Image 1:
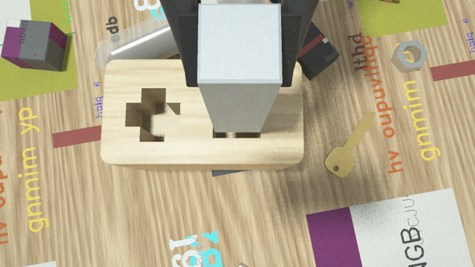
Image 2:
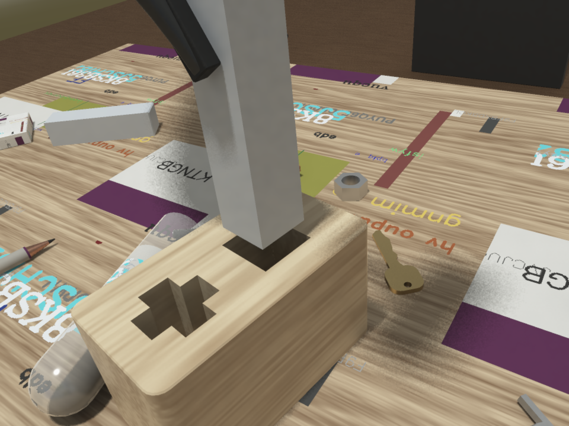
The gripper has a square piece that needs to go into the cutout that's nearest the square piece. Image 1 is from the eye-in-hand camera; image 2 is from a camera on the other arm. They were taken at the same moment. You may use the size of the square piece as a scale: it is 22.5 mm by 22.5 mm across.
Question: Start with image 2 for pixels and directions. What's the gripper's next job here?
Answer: It's lined up and straight, so push it straight in.
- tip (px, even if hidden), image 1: (237, 110)
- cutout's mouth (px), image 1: (236, 114)
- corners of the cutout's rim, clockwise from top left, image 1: (213, 91), (260, 91), (260, 138), (212, 138)
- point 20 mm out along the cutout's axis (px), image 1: (236, 106)
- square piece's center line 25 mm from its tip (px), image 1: (237, 99)
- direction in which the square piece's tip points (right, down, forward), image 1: [0.00, 0.16, 0.99]
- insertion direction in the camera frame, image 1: [0.00, 0.15, 0.99]
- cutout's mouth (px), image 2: (266, 241)
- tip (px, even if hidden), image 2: (263, 225)
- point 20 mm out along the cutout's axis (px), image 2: (260, 200)
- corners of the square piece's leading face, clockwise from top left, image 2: (226, 228), (264, 204), (301, 222), (263, 249)
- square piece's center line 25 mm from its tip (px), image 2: (255, 170)
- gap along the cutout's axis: 7.4 mm
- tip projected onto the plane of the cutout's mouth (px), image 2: (265, 240)
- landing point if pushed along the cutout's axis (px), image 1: (237, 113)
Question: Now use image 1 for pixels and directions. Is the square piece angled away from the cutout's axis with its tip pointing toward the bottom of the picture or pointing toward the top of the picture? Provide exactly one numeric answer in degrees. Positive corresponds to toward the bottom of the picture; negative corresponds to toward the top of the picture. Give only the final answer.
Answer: 0
